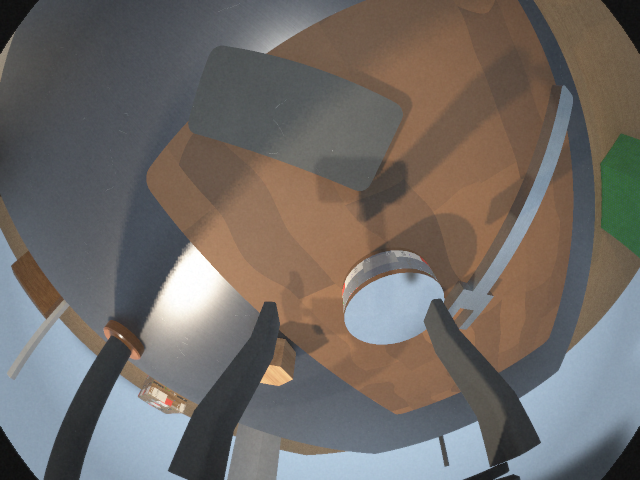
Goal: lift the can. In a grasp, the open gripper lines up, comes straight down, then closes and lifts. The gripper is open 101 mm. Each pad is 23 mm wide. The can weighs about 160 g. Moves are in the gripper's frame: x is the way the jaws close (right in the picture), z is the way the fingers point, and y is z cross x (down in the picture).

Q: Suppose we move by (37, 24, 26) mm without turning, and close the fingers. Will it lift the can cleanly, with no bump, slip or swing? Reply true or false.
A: true

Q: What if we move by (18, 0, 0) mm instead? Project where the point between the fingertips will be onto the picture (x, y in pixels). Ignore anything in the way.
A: (382, 314)
